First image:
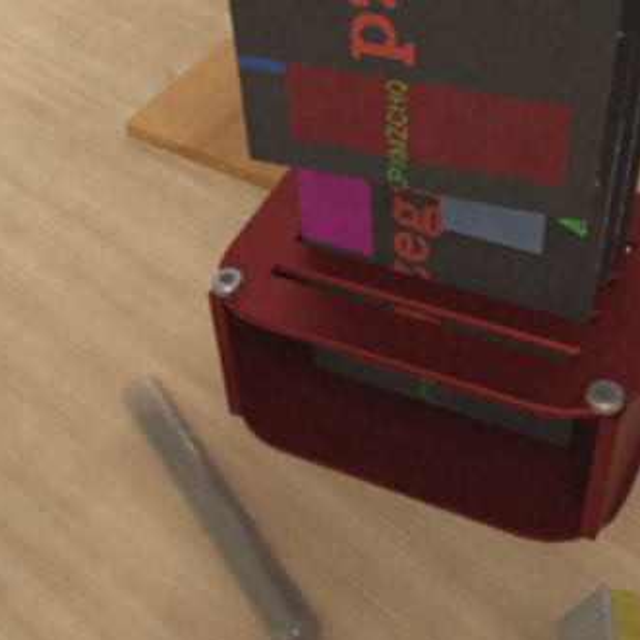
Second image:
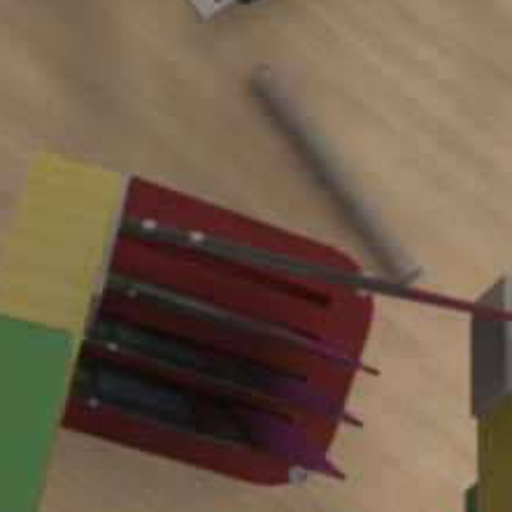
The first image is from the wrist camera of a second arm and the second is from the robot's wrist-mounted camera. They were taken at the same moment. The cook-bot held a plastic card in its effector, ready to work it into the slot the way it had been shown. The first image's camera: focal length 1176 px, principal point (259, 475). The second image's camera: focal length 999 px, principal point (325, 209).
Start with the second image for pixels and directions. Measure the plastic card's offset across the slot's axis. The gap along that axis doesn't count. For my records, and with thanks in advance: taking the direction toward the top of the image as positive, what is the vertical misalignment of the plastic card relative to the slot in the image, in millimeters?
+2.3 mm

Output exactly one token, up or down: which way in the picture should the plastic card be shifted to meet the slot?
down

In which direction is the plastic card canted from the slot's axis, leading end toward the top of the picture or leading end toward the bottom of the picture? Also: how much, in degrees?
0°

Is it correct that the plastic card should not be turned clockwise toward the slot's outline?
No

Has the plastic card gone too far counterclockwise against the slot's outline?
Yes

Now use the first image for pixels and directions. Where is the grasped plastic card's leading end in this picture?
(411, 188)

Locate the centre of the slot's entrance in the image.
(417, 310)

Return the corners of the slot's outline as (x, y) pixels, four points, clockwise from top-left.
(278, 264), (577, 351), (572, 361), (272, 272)

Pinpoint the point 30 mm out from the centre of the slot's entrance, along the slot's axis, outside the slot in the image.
(418, 166)

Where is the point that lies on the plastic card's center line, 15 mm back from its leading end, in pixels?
(411, 103)

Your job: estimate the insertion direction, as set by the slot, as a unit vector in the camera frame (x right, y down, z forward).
[0.10, 0.61, 0.78]

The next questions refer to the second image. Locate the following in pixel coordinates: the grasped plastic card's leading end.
(239, 258)

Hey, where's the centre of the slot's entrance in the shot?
(216, 264)

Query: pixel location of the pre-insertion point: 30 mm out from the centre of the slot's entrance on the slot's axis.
(237, 270)

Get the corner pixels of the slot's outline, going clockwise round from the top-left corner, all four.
(98, 218), (331, 298), (328, 308), (94, 229)

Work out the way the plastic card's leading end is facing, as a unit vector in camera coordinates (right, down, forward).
[-0.24, 0.02, 0.97]

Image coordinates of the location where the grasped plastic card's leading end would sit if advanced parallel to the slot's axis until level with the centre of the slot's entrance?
(219, 254)

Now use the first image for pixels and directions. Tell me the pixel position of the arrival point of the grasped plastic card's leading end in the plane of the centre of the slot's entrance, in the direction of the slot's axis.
(412, 319)

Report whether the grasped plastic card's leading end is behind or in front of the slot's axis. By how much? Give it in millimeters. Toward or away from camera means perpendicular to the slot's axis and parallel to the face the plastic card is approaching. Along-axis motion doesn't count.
2.2 mm in front

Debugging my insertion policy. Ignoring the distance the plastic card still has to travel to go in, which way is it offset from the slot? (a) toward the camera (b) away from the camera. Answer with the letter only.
a
